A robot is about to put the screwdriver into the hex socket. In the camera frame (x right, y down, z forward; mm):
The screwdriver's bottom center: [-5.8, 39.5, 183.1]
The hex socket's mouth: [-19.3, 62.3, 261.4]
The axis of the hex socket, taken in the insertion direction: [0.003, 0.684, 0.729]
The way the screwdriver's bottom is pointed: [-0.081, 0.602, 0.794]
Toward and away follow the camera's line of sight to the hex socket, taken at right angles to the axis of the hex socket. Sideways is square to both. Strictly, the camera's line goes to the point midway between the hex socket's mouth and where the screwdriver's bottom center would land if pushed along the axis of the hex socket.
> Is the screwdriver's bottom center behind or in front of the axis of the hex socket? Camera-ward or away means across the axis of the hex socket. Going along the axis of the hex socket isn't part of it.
In front
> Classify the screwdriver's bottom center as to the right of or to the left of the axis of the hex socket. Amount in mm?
9.3 mm right
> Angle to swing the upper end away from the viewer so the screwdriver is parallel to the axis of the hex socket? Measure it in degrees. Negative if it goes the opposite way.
6
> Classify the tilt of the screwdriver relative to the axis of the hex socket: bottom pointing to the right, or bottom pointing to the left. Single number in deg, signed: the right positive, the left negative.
-4
